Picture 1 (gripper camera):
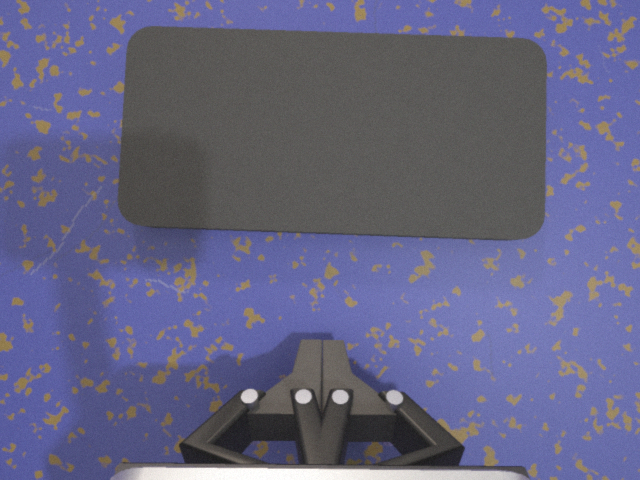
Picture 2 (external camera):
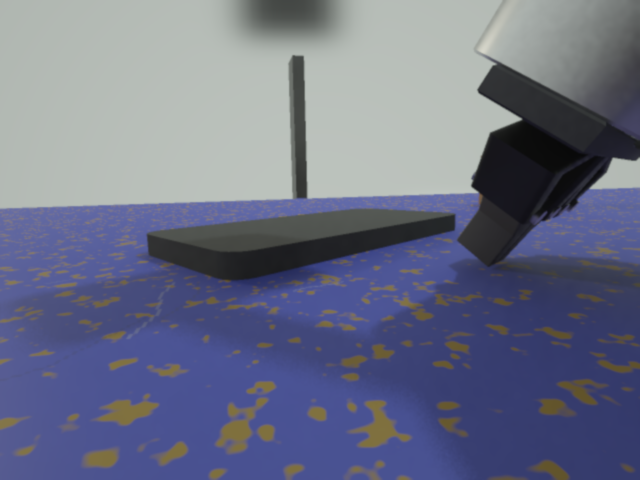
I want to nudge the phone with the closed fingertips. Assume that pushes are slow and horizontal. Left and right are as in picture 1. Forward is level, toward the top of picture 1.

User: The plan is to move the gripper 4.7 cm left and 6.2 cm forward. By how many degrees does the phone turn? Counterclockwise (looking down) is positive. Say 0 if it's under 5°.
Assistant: -17
